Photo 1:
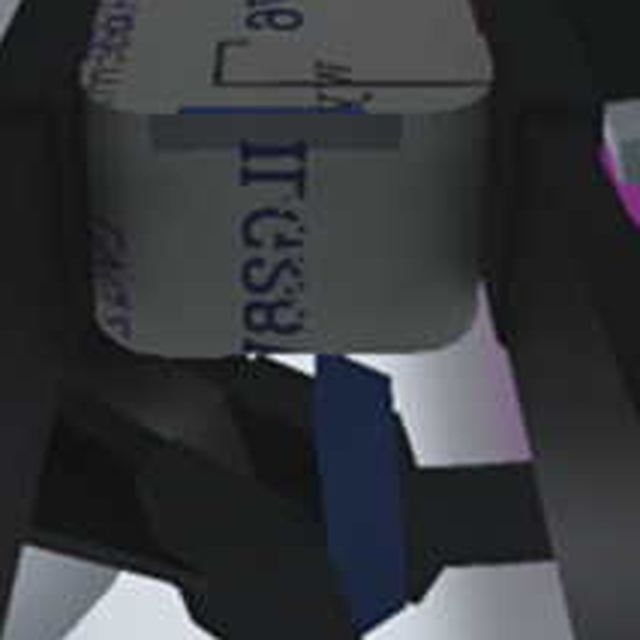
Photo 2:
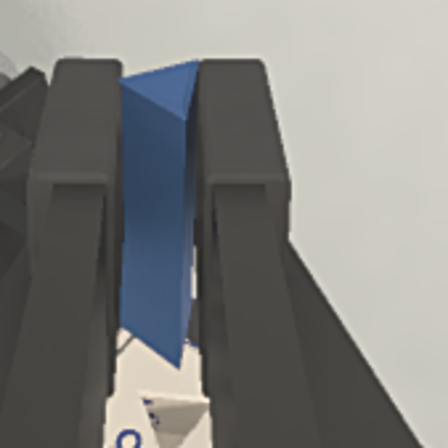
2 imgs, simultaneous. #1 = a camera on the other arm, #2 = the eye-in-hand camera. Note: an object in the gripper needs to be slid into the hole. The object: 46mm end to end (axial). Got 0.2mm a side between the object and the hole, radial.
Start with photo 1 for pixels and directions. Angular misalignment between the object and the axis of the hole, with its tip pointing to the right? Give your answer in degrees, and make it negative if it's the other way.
-4.6

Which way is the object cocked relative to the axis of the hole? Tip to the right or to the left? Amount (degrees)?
4.6° left

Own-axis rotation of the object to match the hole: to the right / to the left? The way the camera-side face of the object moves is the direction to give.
right

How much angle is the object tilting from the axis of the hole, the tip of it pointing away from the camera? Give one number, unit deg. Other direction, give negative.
-6.5

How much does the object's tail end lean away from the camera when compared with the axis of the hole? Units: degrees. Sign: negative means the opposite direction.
6.5

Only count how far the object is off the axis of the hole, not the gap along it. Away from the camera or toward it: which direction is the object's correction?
Toward the camera.

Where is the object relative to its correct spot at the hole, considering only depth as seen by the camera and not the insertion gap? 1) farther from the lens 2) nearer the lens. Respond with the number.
1

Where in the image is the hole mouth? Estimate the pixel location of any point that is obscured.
[346, 238]

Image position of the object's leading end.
[339, 374]

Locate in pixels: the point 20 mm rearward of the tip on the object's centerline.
[350, 486]

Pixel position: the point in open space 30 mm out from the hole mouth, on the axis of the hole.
[341, 451]

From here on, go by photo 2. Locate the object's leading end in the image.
[164, 336]

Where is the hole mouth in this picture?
[172, 417]

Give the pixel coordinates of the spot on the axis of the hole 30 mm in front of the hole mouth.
[143, 282]

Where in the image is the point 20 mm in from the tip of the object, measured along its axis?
[165, 235]

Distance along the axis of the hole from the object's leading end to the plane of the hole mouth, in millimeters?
21 mm

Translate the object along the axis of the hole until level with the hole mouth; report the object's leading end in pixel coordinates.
[183, 428]

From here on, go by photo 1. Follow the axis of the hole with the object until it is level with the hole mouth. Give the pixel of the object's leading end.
[342, 224]

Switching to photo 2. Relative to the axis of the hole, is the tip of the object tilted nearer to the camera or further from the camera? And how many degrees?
1.9° further
